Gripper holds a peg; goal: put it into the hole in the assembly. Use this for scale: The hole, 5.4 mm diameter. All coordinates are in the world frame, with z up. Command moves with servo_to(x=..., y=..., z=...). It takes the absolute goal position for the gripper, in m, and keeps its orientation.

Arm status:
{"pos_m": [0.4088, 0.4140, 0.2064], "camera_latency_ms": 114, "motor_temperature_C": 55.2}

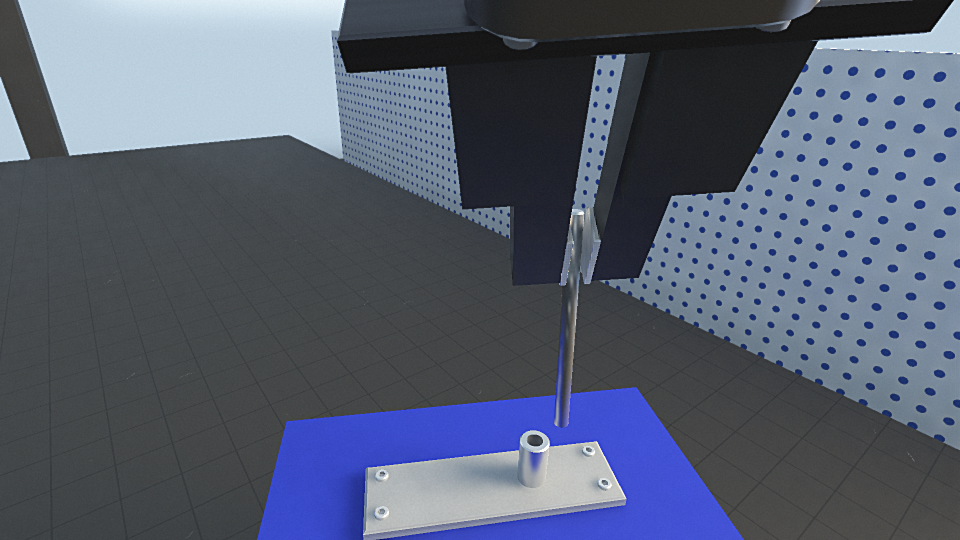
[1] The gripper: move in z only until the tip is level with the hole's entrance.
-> servo_to(x=0.4088, y=0.4140, z=0.1997)
